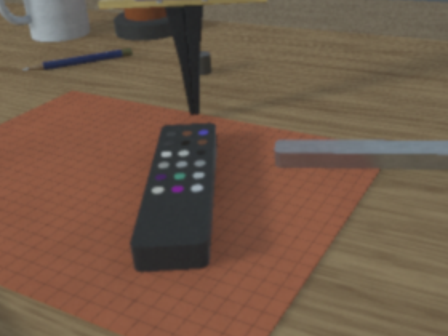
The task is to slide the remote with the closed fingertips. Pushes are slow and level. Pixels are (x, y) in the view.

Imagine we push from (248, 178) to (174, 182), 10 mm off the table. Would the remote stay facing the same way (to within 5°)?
Yes.
